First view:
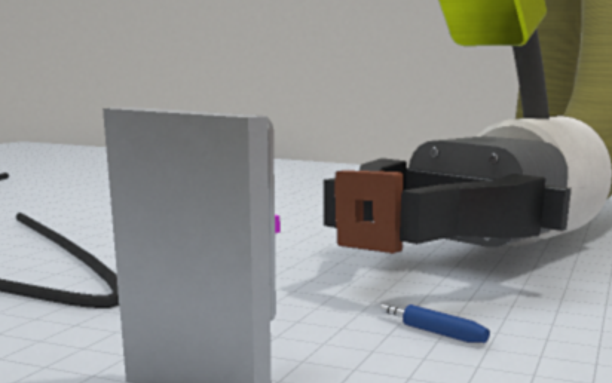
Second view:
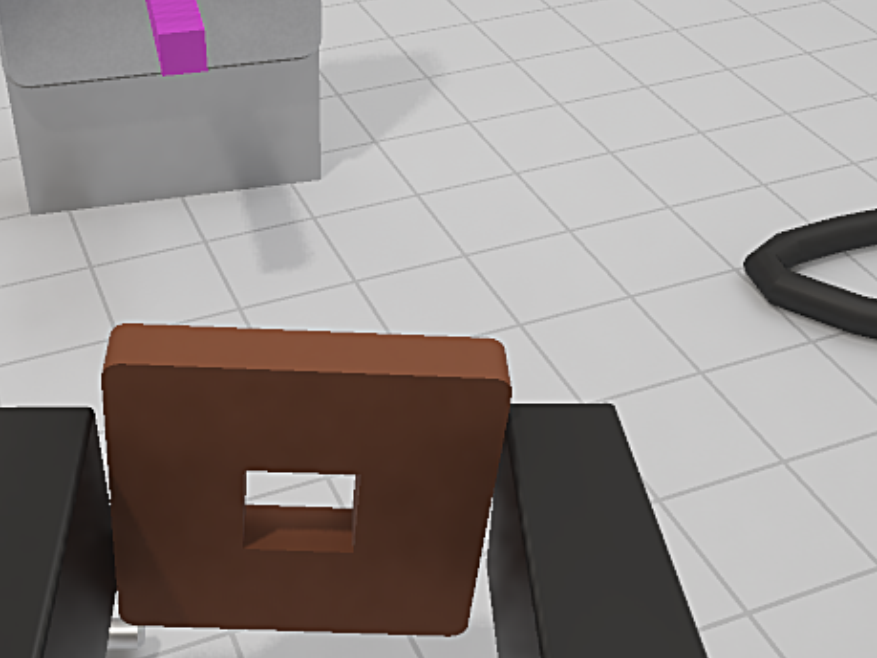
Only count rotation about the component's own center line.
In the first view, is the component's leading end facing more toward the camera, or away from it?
toward

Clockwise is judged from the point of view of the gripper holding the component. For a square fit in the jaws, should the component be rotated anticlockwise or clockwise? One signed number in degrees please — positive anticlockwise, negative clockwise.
4

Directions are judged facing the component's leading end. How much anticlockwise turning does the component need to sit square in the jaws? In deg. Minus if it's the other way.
-4
